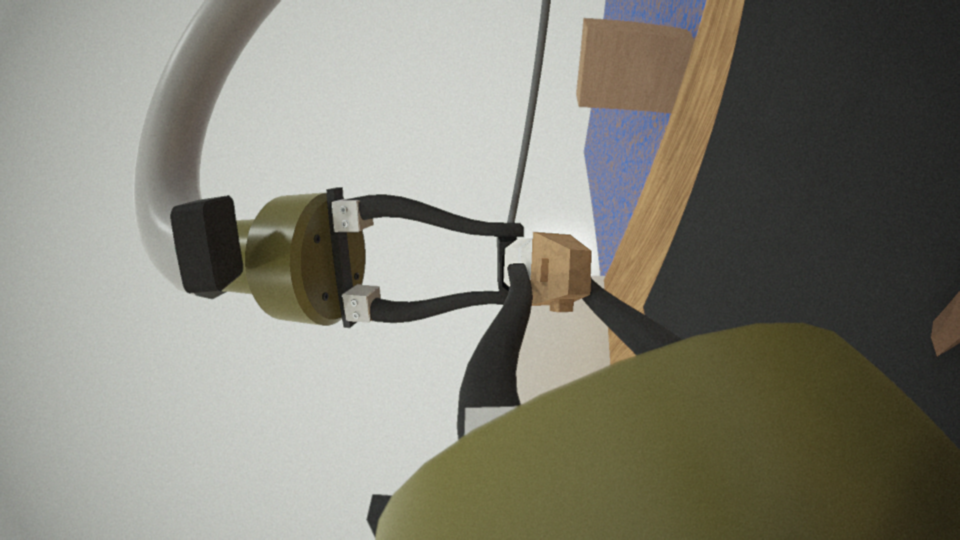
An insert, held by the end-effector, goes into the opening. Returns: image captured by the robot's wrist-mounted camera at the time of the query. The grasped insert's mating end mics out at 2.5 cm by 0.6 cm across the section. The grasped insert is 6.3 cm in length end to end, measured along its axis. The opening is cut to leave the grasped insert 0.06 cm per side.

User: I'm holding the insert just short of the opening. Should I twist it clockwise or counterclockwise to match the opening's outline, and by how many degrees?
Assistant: Counterclockwise, 6 degrees.

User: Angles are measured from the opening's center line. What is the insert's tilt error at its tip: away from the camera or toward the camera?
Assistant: The tip is off by 9° away from the camera.

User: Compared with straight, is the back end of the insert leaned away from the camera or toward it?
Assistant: Toward the camera

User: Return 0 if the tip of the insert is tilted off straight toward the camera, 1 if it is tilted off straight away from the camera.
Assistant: 1

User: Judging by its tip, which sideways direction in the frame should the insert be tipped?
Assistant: Right

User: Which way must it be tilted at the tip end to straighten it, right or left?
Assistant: right

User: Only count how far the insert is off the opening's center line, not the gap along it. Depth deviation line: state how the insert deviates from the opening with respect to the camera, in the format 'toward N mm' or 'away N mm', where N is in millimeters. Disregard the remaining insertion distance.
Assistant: toward 5.7 mm
